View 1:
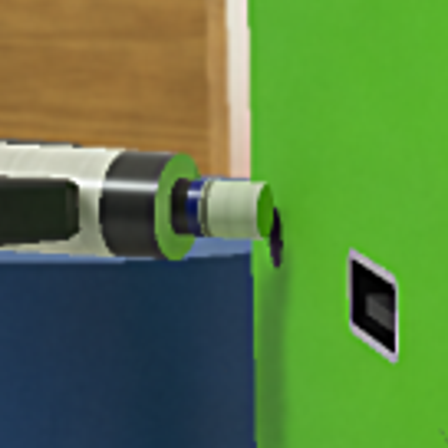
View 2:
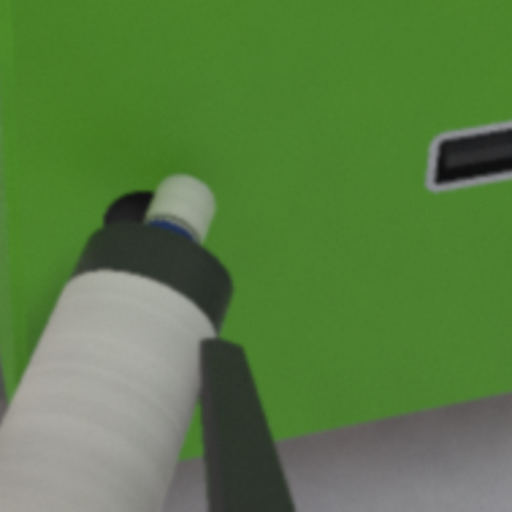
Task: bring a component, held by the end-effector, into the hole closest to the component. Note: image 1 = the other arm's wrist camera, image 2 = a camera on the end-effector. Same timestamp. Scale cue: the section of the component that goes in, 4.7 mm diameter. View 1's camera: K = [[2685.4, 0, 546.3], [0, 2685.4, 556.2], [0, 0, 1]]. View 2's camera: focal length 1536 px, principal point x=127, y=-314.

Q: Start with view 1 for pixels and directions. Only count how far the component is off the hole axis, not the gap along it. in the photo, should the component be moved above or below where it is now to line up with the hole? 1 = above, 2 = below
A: 2
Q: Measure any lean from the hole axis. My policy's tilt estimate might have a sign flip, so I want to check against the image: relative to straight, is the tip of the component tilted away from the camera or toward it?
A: The tip is tilted toward the camera.
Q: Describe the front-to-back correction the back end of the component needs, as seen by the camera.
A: Leaning toward the camera
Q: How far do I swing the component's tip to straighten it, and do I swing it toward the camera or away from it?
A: 31.0°, away from the camera
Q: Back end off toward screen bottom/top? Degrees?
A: Toward screen top, 5.2°
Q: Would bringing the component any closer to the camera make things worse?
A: Yes
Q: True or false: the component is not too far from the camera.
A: True
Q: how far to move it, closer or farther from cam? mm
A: farther, 4.1 mm
